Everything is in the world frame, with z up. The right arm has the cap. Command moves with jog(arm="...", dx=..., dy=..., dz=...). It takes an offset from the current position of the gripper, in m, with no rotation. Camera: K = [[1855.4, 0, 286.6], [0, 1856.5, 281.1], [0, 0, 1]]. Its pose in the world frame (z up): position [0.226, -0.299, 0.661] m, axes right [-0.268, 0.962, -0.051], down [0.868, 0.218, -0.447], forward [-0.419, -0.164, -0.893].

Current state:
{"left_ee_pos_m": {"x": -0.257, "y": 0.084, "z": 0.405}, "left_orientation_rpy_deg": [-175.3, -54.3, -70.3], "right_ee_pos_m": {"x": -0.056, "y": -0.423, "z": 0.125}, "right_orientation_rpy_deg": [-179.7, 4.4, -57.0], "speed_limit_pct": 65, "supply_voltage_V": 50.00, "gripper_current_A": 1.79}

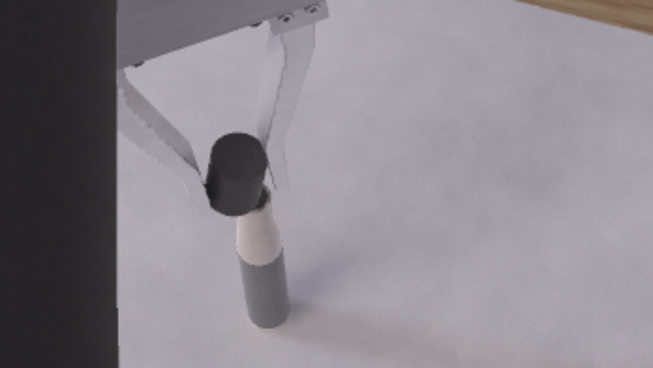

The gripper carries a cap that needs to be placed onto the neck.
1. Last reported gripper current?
1.79 A
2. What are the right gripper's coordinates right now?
{"x": -0.056, "y": -0.423, "z": 0.125}
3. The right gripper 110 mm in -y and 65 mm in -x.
jog(arm="right", dx=-0.065, dy=-0.110, dz=0.000)
